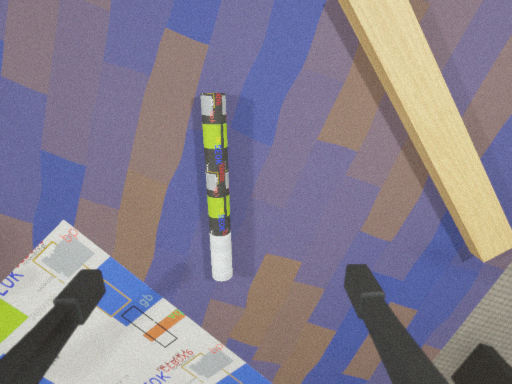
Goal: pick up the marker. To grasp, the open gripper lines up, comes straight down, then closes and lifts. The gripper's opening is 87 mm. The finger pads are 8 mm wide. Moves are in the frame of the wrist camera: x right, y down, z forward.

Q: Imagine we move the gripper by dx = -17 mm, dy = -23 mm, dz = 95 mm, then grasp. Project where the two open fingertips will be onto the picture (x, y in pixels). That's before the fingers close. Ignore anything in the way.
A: (151, 205) and (277, 203)

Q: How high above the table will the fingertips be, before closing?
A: 19 mm

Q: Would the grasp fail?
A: Yes

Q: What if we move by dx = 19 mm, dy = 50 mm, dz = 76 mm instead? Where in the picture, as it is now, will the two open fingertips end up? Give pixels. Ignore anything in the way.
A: (198, 323) and (337, 320)

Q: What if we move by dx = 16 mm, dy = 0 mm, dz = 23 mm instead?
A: (168, 264) and (364, 260)

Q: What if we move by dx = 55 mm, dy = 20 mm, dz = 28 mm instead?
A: (257, 305) and (445, 301)
